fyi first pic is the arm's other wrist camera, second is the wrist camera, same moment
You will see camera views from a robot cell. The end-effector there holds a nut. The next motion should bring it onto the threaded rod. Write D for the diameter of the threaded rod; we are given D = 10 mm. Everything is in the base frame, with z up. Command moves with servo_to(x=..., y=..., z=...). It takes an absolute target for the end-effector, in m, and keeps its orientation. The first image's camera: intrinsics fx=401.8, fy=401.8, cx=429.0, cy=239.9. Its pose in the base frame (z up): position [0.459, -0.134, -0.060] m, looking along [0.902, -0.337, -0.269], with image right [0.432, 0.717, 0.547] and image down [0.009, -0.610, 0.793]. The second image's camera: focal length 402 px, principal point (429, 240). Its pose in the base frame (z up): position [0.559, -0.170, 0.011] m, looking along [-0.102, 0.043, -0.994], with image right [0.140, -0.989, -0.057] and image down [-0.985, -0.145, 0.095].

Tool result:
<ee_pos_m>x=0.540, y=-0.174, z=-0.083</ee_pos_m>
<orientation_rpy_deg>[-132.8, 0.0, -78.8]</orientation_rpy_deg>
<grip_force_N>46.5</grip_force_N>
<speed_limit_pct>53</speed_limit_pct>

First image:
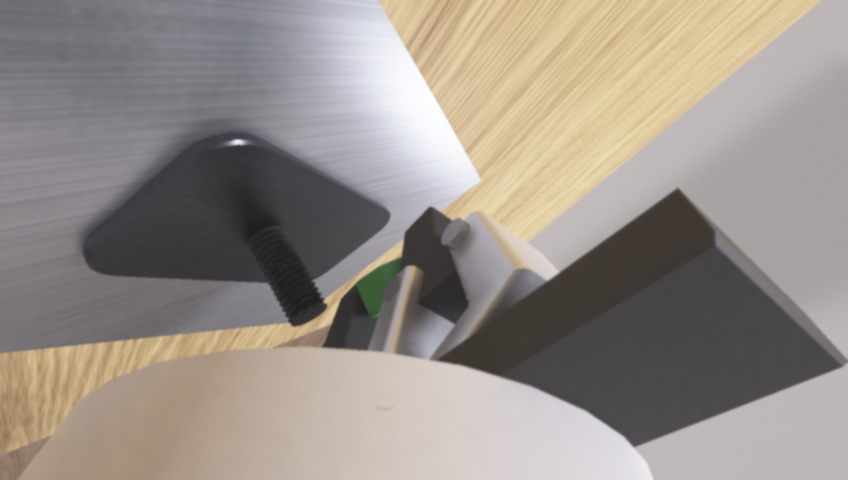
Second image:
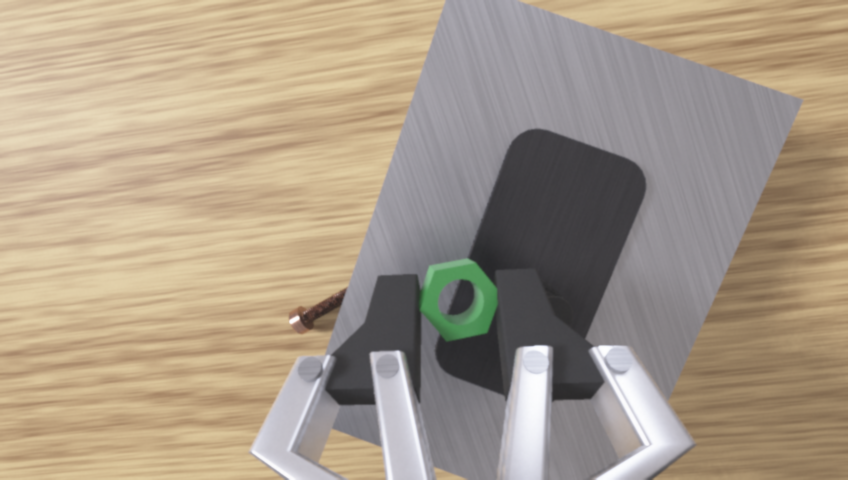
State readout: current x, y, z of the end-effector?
x=0.540, y=-0.174, z=-0.083
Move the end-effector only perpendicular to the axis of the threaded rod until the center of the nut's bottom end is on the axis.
servo_to(x=0.538, y=-0.199, z=-0.083)
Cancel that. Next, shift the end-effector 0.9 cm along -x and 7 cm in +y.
servo_to(x=0.531, y=-0.104, z=-0.083)
